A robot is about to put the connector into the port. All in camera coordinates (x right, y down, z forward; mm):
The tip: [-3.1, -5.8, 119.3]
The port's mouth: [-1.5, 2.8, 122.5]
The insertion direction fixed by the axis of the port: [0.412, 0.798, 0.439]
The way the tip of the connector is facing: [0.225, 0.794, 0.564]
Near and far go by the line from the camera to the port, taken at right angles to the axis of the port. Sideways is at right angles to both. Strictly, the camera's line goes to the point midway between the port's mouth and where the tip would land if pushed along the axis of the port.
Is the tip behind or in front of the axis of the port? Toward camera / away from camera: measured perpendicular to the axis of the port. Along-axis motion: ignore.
behind

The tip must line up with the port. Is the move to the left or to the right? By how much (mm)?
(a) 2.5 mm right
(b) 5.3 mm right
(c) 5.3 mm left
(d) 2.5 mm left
d

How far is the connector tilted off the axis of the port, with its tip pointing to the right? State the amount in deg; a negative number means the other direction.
-9.4

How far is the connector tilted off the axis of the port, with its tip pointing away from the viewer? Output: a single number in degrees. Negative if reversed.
9.0
